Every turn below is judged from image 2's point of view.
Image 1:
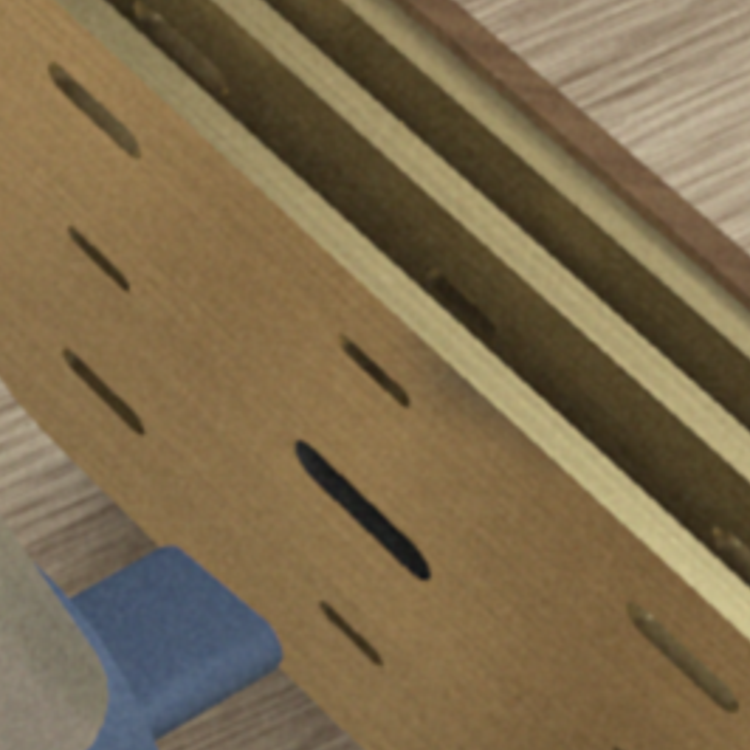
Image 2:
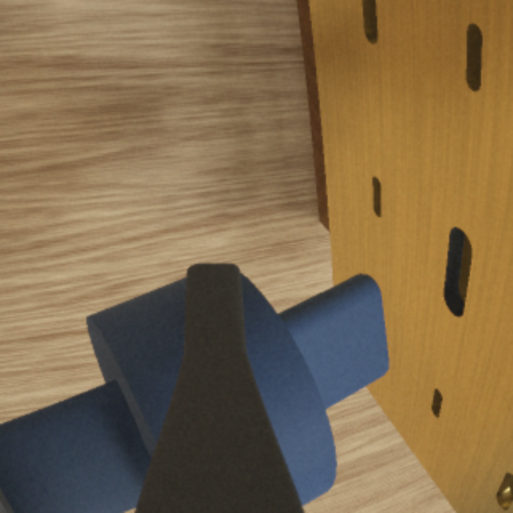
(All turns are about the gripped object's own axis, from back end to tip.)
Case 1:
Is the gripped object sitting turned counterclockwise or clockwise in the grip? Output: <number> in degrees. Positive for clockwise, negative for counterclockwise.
-17
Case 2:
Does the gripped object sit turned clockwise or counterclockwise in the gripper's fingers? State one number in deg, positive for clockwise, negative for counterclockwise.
-17
